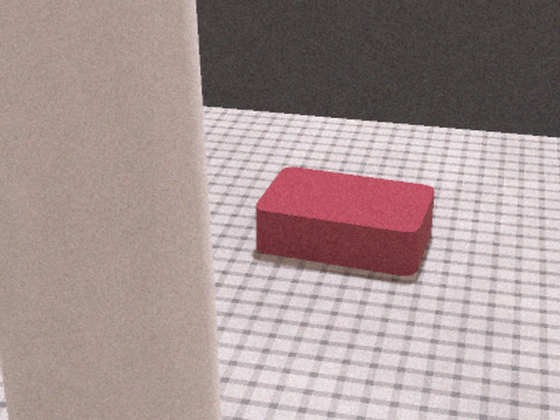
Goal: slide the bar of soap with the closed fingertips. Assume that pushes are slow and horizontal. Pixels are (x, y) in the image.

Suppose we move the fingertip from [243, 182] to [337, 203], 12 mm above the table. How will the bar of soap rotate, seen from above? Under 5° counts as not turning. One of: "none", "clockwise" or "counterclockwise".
clockwise
